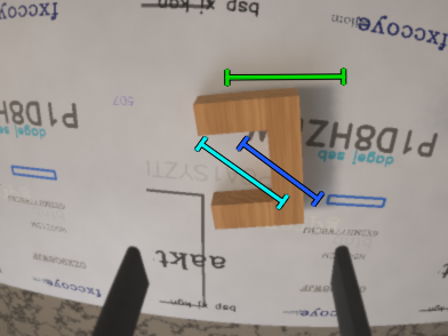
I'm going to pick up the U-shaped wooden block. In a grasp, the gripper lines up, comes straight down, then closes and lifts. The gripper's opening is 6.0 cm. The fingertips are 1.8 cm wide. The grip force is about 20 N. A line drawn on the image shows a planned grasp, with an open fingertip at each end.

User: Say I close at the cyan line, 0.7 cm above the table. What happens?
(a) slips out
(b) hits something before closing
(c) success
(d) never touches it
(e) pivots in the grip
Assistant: b
